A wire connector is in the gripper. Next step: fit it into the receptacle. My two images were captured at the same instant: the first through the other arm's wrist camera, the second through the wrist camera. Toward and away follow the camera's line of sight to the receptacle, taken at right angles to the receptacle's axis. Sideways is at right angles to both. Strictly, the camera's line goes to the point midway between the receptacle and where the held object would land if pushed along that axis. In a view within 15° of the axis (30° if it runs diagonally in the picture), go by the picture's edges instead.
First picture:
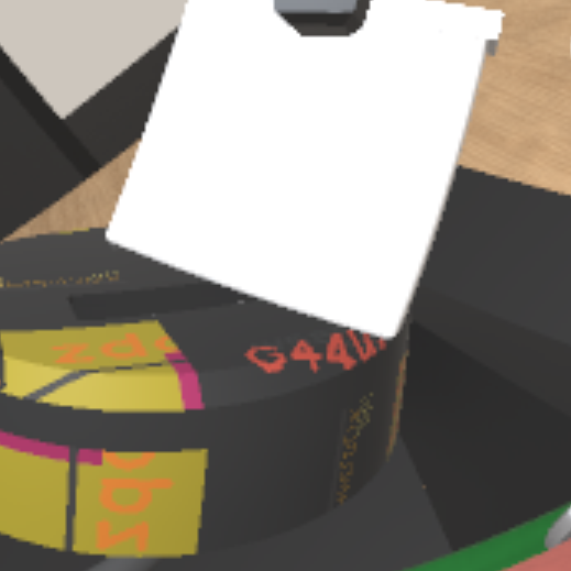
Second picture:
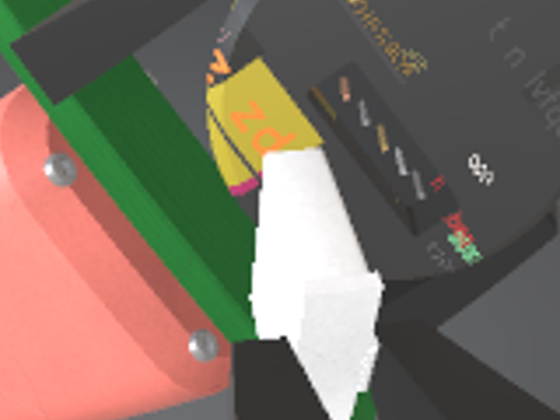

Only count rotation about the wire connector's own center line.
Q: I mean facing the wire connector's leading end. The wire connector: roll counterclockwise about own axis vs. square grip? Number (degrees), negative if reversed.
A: 0.0
